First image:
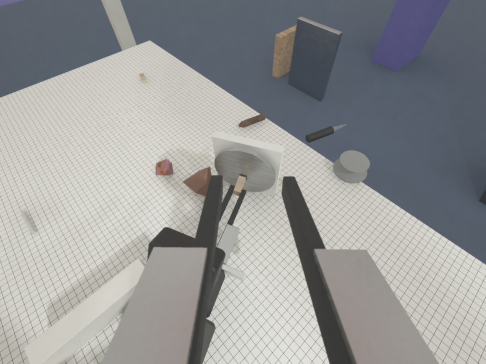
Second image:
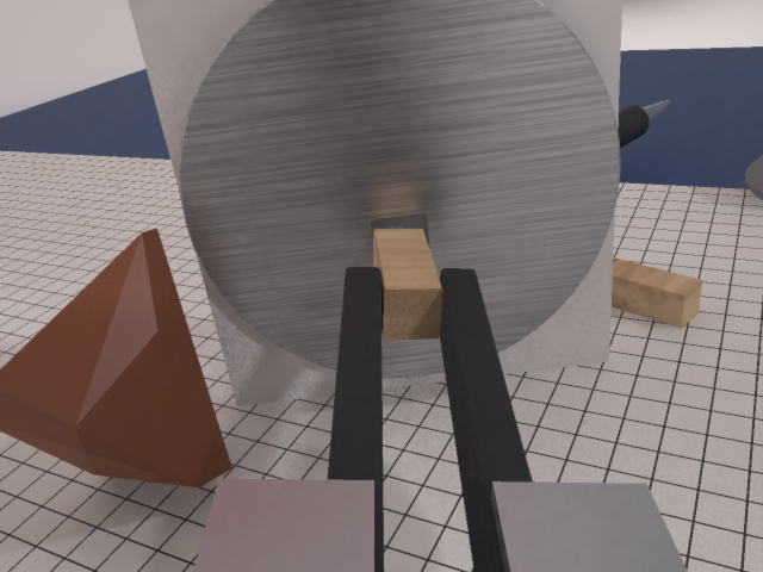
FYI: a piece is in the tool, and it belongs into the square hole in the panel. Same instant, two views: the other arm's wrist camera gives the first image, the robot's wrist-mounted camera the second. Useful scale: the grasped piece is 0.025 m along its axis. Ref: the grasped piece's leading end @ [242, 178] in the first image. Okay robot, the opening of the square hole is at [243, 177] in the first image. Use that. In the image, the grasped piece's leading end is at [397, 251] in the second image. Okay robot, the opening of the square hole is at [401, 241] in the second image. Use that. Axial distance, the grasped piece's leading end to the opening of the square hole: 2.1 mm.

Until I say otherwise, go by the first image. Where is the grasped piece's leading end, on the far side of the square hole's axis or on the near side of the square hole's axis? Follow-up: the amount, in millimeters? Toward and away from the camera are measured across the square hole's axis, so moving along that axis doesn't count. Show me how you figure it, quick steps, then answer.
The first image: leading end at [242, 178], square hole at [243, 177]
The second image: leading end at [397, 251], square hole at [401, 241]
Let g be the gap along the axis, d the offset away from the first image's camera, and s the offset to the right in the first image
s ≈ -0.6 mm
In the first image it looks 2.5 mm out along the axis: 0.83 g + 0.56 d = 2.5
In the second image it looks 1.8 mm out along the axis: 0.42 g + 0.88 d + 0.24 s = 1.8
Solving: g = 2.2 mm, d = 1.1 mm
=> 1.1 mm to the far side

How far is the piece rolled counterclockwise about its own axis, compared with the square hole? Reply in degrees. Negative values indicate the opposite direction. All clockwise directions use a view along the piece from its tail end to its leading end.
-8

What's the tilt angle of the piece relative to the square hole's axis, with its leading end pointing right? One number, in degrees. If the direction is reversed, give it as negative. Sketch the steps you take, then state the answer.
Leading end at [242, 178]
20 mm back along its center line: [237, 190]
If it were straight, that would be at [237, 189]
The difference has a component of 0.6 px right
At about 0.74 px/mm, that's 0.6 / 0.74 = 0.8 mm
Its tail end leans asin(0.8 / 20) = 2° that way, so its leading end points left
=> -2

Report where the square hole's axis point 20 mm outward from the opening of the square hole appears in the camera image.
[238, 188]

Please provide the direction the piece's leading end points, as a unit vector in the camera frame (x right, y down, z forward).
[0.28, -0.79, 0.55]

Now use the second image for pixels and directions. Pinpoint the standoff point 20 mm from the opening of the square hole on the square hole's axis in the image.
[407, 287]

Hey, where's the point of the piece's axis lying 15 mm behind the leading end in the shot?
[405, 286]

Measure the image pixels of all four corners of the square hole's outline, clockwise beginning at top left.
[369, 219], [426, 212], [431, 263], [376, 269]

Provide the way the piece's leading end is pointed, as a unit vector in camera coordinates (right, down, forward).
[-0.08, -0.47, 0.88]

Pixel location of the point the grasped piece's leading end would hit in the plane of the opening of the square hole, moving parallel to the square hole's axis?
[397, 247]

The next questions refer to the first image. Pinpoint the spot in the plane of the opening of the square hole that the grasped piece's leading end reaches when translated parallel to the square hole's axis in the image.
[242, 177]
